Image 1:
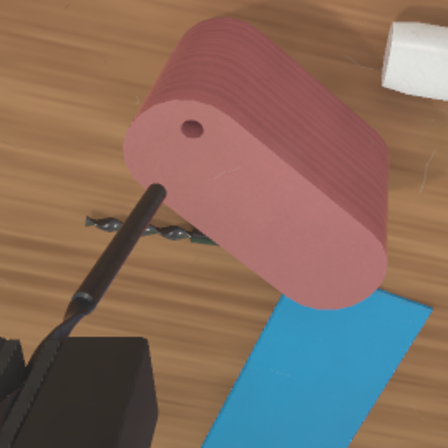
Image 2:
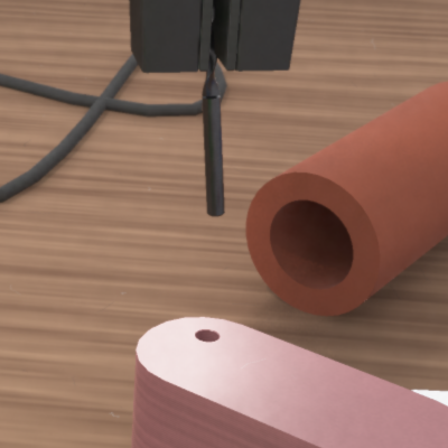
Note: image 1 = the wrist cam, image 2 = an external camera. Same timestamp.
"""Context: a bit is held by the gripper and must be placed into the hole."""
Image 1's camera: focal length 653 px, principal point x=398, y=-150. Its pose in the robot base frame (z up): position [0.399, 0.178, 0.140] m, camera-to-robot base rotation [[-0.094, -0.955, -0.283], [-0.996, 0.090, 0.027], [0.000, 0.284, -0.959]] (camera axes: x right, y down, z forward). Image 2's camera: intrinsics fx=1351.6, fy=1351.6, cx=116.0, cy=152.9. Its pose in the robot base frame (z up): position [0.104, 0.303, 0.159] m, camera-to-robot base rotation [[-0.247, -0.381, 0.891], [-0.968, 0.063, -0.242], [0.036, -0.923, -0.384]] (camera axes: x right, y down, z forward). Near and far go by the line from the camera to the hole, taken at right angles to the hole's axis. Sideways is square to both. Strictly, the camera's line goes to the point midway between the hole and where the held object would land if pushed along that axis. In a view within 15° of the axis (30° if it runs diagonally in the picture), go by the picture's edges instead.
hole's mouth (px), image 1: x=192, y=129
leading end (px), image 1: x=157, y=191
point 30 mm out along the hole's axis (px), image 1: x=133, y=263
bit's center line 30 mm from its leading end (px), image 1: x=48, y=356
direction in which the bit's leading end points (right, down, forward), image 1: [0.07, -0.14, 0.99]
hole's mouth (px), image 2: x=207, y=335
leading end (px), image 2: x=215, y=214
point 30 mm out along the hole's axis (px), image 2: x=217, y=190
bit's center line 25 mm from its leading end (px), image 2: x=210, y=83
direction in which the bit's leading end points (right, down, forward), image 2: [0.06, 0.96, 0.26]
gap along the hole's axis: 22.1 mm
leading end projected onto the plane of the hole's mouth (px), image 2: x=208, y=318
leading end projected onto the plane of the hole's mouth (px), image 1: x=197, y=103
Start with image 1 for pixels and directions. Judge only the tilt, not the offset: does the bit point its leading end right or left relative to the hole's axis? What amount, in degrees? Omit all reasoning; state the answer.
right, 7°
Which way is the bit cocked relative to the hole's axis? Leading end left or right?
right
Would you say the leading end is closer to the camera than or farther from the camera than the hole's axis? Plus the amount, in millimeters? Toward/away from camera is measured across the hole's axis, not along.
closer, 6.4 mm
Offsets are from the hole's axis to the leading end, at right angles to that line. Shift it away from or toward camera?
Away
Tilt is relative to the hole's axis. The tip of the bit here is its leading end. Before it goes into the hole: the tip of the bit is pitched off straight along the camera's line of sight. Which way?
Away from the lens
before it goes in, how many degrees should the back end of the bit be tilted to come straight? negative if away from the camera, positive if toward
-6°
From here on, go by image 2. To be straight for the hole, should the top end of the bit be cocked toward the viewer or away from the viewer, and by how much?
Toward the viewer, 7°
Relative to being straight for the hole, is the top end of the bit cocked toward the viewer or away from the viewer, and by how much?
Away from the viewer, 7°
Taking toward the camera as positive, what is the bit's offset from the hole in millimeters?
-6.5 mm
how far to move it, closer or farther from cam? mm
closer, 6.5 mm
